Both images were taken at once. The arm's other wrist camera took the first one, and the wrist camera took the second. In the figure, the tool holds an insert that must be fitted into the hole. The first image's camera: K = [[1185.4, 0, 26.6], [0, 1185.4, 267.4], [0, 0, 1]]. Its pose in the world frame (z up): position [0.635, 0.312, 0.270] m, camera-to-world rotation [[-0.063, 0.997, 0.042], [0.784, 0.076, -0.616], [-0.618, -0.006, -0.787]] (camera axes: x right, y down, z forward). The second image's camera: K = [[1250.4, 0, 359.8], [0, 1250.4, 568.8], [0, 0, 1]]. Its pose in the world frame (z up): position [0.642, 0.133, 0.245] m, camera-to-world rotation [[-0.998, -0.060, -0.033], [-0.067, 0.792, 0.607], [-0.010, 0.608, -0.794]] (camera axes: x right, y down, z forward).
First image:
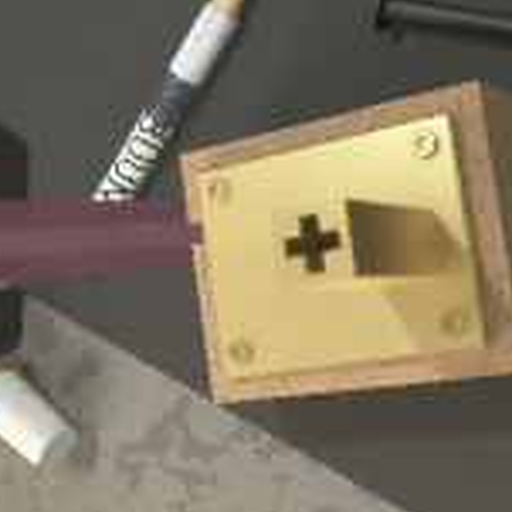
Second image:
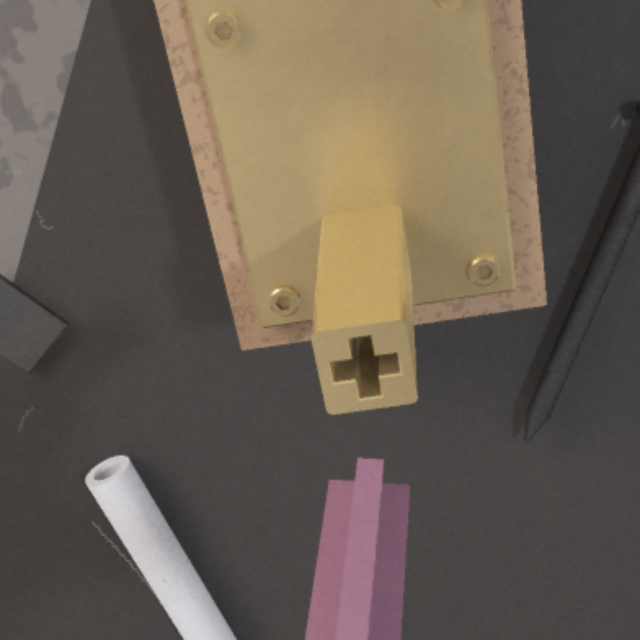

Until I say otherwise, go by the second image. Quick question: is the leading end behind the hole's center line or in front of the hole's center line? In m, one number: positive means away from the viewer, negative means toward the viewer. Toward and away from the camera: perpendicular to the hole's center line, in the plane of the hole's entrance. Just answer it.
-0.0041
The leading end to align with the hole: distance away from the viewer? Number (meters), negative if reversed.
0.0041
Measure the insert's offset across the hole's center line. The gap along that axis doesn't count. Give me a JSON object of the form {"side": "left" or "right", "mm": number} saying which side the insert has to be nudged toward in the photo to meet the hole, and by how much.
{"side": "left", "mm": 0.8}
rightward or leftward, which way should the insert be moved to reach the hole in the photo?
leftward
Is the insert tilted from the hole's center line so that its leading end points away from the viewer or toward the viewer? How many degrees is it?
toward, 1°
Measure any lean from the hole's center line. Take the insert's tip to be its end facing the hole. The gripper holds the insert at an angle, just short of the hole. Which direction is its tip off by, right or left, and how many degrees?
Right, 3 degrees
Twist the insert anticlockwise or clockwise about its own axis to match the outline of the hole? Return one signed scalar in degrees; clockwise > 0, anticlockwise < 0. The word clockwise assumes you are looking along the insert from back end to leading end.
-11
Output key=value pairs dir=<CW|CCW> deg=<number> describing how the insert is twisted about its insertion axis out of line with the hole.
dir=CW deg=11
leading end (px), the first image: (175, 232)
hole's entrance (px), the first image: (311, 243)
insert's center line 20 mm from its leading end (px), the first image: (101, 236)
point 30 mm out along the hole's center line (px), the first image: (228, 239)
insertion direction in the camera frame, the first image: [0.62, 0.01, 0.79]
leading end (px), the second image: (369, 489)
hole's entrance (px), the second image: (365, 368)
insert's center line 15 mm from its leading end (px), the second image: (361, 563)
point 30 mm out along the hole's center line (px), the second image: (363, 478)
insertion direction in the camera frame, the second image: [0.01, -0.61, 0.79]
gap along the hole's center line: 0.0388 m
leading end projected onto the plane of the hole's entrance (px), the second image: (370, 344)
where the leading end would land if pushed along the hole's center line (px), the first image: (289, 239)
